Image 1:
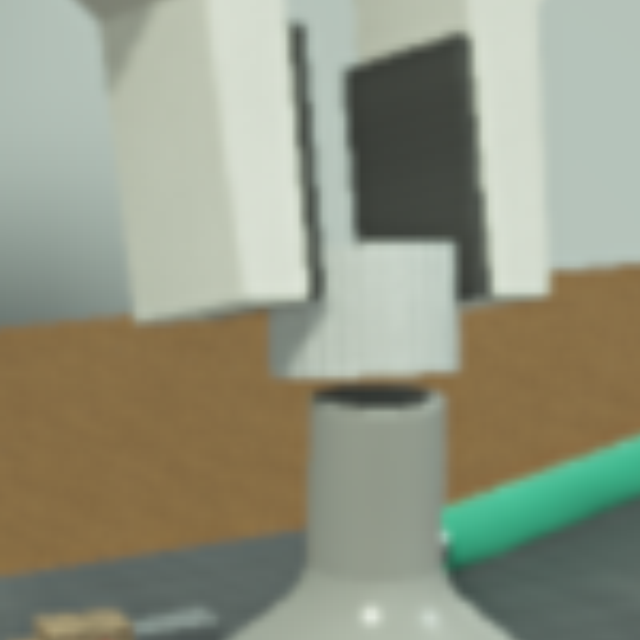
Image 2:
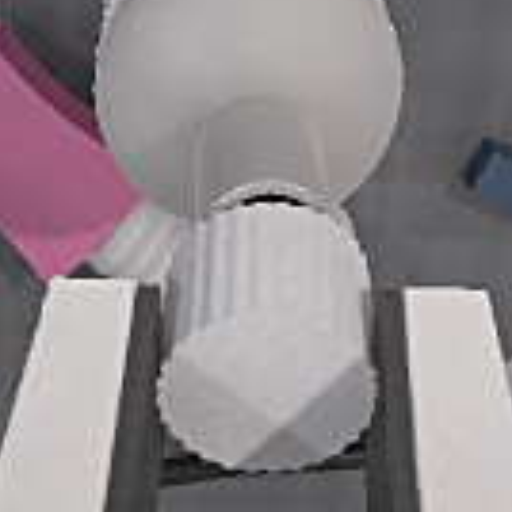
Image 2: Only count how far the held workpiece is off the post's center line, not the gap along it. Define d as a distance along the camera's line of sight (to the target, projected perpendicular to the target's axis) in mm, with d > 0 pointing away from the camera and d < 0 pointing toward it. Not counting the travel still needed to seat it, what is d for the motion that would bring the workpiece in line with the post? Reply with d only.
-2
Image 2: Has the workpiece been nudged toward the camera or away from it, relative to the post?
Away from it
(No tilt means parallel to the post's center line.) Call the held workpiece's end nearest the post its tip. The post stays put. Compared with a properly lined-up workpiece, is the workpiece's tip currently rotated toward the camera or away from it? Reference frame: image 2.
The tip is rotated 10° toward the camera.
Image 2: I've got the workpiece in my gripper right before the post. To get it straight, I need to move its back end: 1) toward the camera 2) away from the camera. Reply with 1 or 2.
1
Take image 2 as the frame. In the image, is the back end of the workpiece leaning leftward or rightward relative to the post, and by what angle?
Leftward, 5°
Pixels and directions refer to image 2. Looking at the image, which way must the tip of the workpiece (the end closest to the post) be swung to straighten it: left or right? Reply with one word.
left
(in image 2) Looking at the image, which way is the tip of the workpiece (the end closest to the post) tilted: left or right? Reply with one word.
right
